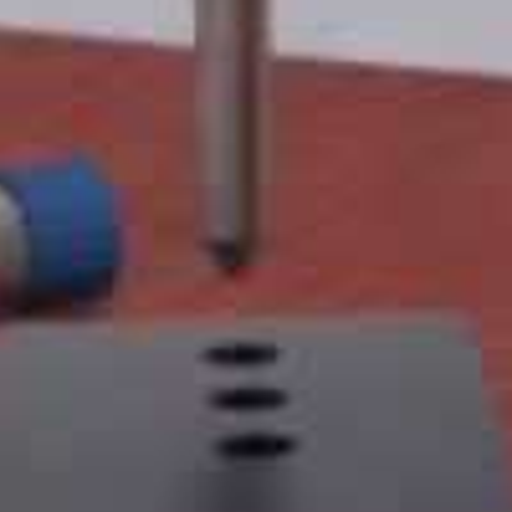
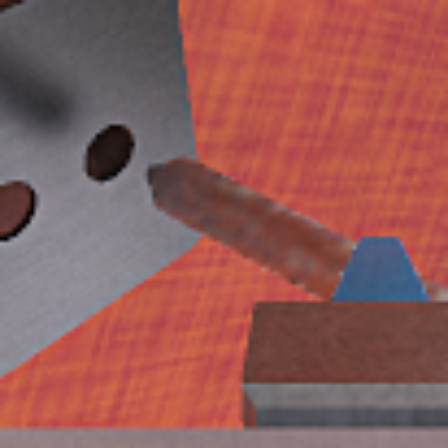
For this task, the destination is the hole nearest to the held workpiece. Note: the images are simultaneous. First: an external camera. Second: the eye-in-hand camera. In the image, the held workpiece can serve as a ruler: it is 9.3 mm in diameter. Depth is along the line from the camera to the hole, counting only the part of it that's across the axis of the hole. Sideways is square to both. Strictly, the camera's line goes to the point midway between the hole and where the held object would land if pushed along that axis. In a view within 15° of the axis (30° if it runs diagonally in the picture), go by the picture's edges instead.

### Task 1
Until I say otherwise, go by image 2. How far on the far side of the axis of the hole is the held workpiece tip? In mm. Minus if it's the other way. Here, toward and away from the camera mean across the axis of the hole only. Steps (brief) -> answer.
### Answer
Image 2: tip at [150, 171], hole at [109, 153]
Image 1: tip at [232, 277], hole at [241, 354]
Let g be the gap along the axis, d the offset away from image 2's camera, and s the offset downward in image 2
s ≈ -0.7 mm
In image 2 it looks 6.7 mm out along the axis: 0.73 g + 0.68 d = 6.7
In image 1 it looks -0.9 mm across the axis (right is positive): 0.75 d + 0.66 s = -0.9
Solving: g = 9.7 mm, d = -0.6 mm
Answer: -0.6

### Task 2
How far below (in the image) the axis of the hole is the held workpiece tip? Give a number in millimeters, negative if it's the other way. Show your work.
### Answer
Tip at [150, 171], hole at [109, 153]
Gap along the axis ≈ 9.7 mm
Pushed straight in, it lands at [109, 148]
Its miss has a component of 4.7 px up in the image
Scale that way ≈ 6.29 px/mm
Offset = 4.7 / 6.29 = 0.7 mm
Answer: -0.7

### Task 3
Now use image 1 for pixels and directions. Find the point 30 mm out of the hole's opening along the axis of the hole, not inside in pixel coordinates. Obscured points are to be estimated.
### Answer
[237, 113]

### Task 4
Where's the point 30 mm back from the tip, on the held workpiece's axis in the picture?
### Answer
[232, 31]

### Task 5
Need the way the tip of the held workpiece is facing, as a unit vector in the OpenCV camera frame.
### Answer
[0.01, 0.93, 0.37]

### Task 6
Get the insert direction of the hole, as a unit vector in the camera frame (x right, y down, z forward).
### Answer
[0.02, 0.91, 0.40]

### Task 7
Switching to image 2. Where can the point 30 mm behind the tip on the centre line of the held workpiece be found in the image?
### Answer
[297, 249]

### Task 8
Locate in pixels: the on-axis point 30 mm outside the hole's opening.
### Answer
[242, 228]

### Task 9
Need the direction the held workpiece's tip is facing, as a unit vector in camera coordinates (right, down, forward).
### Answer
[-0.79, -0.36, 0.50]

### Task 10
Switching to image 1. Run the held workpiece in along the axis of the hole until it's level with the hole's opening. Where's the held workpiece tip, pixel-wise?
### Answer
[234, 354]
